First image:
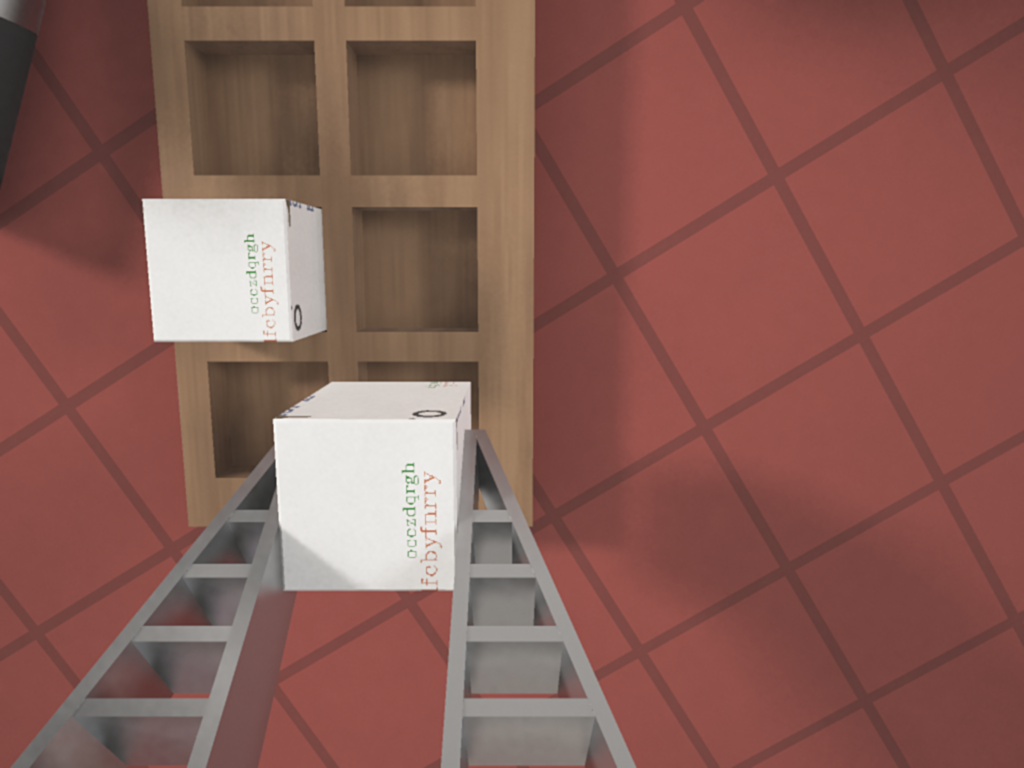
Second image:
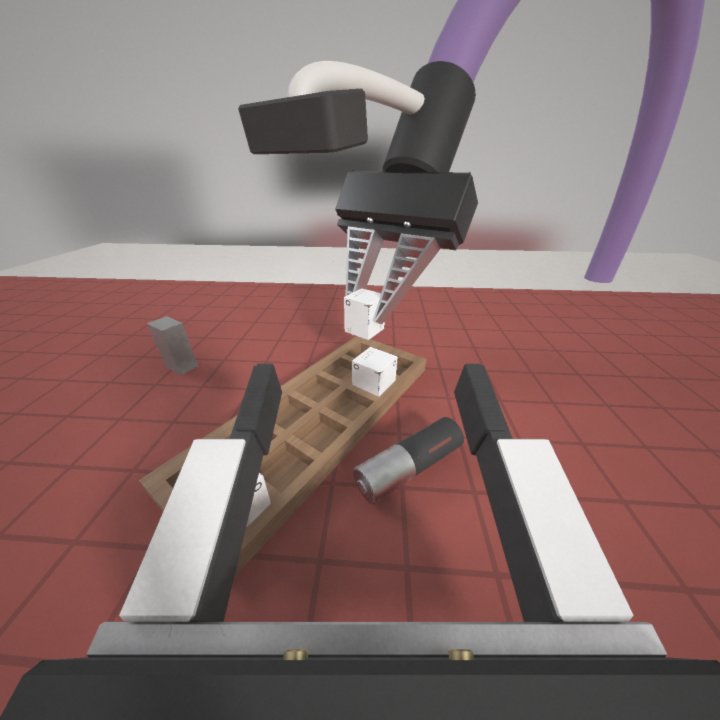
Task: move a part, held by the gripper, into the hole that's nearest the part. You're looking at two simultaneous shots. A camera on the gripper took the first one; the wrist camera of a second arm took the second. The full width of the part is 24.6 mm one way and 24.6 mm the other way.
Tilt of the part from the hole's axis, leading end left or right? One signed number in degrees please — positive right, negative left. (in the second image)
0
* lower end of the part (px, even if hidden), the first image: (403, 448)
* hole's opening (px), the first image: (419, 420)
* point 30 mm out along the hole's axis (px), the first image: (396, 458)
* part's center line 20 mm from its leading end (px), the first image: (382, 481)
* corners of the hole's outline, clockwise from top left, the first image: (357, 361), (478, 361), (479, 478), (361, 478)
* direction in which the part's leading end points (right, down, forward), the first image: [0.01, -0.17, 0.99]
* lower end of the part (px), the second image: (364, 330)
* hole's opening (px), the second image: (364, 352)
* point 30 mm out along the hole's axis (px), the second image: (364, 322)
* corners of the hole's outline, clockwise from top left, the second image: (344, 354), (360, 342), (383, 350), (367, 363)
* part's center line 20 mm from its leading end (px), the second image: (364, 309)
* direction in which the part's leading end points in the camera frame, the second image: [-0.01, 0.83, 0.56]
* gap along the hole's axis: 22.6 mm
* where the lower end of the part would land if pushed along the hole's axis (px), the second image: (364, 352)
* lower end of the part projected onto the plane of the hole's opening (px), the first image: (419, 421)
